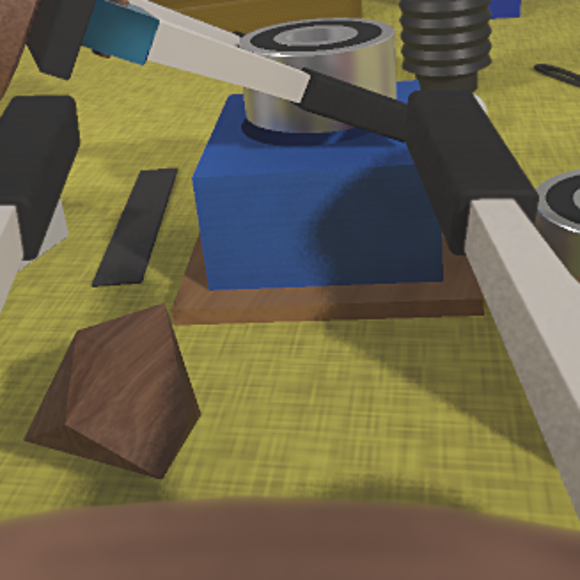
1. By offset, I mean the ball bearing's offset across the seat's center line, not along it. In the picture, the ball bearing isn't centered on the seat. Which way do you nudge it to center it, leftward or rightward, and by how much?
Leftward, 2.1 mm
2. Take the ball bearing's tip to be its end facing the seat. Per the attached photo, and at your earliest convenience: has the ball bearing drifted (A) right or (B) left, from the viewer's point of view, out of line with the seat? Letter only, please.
A
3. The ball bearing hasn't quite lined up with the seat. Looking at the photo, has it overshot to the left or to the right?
It has overshot to the right.
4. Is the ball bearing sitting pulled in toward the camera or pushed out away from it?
Pulled in toward the camera, 4.9 mm.
